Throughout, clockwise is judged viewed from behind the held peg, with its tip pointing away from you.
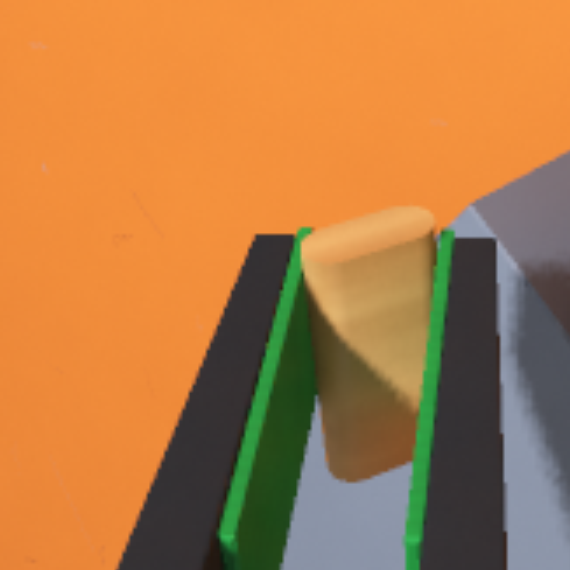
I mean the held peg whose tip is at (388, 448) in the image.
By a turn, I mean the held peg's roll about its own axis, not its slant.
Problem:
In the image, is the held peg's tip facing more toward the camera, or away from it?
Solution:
Away
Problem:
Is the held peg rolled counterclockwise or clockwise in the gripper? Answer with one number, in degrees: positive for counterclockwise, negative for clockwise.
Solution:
29
